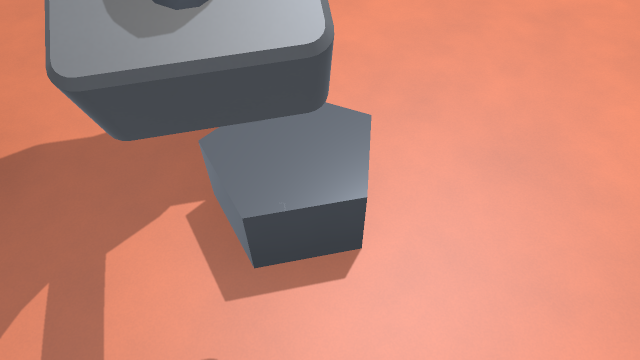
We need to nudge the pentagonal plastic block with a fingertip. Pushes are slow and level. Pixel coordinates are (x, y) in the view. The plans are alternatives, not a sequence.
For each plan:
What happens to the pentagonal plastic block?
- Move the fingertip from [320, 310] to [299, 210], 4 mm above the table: It slides along with almost no turn.
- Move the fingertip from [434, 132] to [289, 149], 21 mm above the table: It slides, and turns counterclockwise by about 30° (seen from above).
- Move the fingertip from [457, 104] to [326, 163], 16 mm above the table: It slides along with almost no turn.
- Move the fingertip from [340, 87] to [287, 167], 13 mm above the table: It slides, and turns counterclockwise by about 25° (seen from above).
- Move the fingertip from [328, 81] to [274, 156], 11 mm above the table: It slides, and turns counterclockwise by about 30° (seen from above).
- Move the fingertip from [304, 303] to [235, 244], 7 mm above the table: It slides, and turns clockwise by about 20° (seen from above).
